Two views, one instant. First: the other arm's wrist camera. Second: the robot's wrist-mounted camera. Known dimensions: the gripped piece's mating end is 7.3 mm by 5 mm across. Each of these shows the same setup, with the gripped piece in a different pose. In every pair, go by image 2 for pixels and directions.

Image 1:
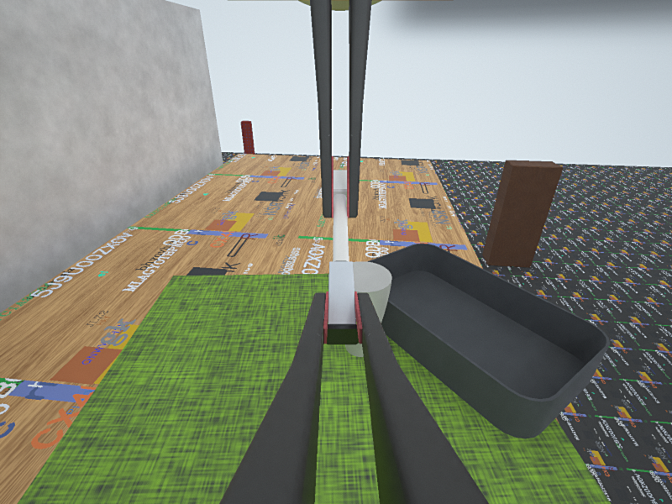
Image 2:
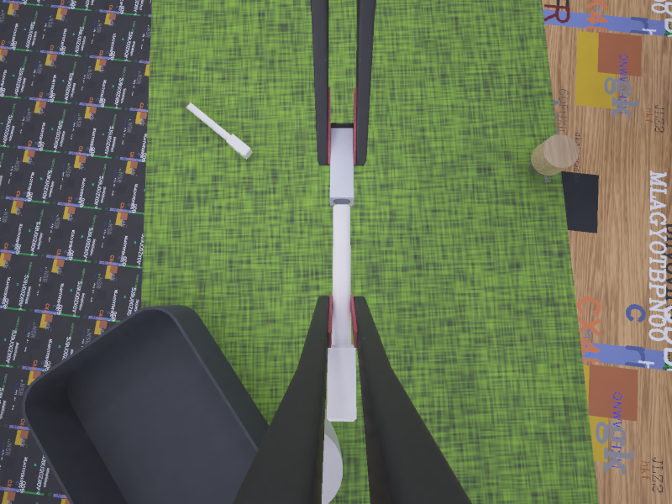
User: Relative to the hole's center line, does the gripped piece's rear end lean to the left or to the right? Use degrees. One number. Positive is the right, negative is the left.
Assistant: 0
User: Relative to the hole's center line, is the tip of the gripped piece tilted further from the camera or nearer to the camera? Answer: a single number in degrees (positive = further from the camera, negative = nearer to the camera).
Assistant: 0
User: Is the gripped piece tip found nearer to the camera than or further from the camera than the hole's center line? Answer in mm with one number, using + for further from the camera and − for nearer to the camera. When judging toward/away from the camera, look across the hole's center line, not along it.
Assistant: 0
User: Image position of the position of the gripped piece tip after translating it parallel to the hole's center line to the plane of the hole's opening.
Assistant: (341, 201)
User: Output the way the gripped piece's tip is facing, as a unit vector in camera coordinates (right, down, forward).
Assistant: [0.01, -0.95, 0.30]

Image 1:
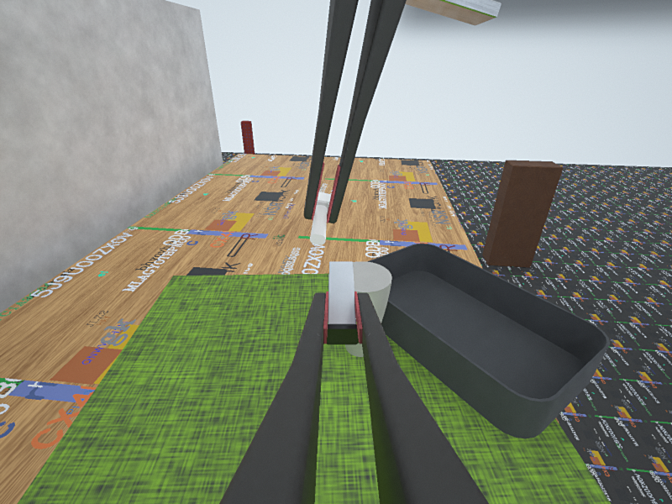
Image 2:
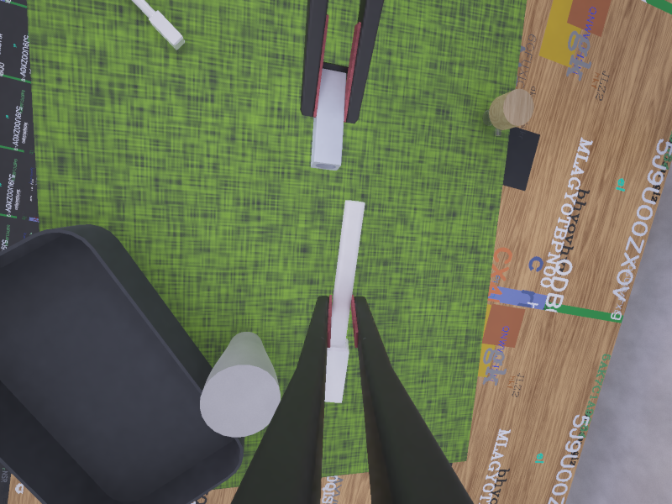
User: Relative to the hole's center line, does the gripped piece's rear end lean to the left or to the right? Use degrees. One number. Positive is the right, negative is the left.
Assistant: -4
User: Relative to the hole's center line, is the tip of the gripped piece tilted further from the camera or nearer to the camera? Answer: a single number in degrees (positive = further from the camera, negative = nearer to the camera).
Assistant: -18
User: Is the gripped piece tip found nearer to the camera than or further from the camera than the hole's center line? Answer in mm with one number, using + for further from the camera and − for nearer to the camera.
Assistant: -3
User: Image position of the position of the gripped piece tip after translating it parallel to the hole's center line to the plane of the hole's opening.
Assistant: (357, 165)
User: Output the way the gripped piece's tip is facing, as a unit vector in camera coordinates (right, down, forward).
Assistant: [0.12, -0.96, -0.27]
